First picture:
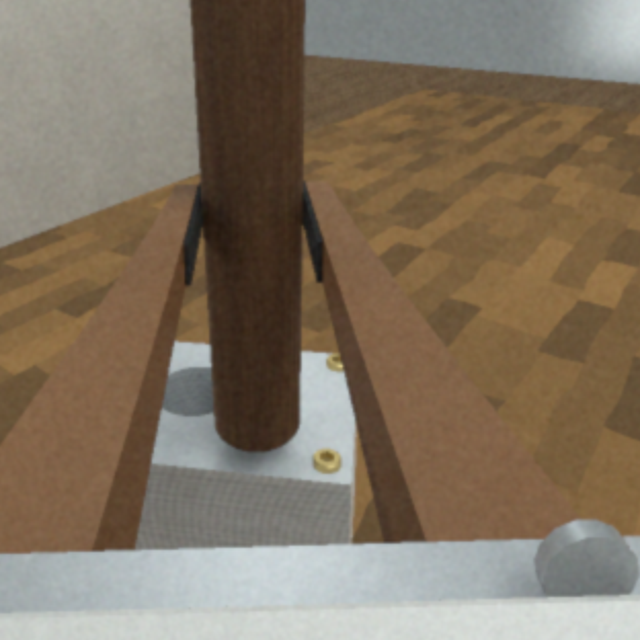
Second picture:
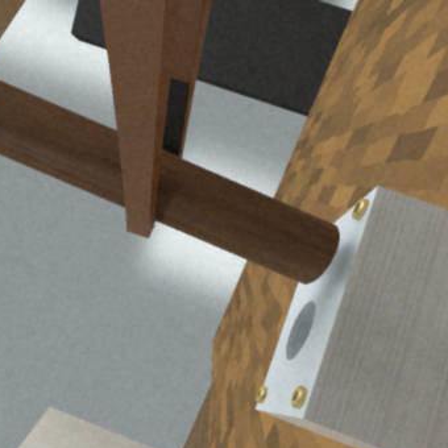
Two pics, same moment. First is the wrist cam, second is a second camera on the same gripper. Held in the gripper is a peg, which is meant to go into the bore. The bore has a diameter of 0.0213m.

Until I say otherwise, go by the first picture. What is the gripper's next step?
Swing the peg's back end 6.3° to the far side, pivoting on its tip. Move the peg 14.4 mm left and 22.3 mm to the far side. Then push it straight in.
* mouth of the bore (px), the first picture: (195, 390)
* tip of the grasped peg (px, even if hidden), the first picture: (257, 423)
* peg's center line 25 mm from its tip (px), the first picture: (255, 332)
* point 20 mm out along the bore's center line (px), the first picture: (192, 321)
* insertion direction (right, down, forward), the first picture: [0.02, 0.95, 0.33]
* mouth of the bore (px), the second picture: (299, 330)
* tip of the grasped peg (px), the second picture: (322, 256)
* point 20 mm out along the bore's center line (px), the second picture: (243, 309)
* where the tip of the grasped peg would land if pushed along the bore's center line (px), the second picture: (341, 263)
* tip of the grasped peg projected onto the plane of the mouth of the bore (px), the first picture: (257, 444)

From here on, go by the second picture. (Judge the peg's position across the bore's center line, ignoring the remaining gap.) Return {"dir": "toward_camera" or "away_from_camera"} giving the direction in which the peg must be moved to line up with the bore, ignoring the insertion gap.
{"dir": "away_from_camera"}

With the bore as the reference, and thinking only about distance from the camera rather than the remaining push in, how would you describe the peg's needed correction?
Further from the camera

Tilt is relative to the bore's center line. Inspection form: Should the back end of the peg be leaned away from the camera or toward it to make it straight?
The back end should be leaned 5.5° away from the camera.

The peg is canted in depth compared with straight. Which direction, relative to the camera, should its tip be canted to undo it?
Toward the camera
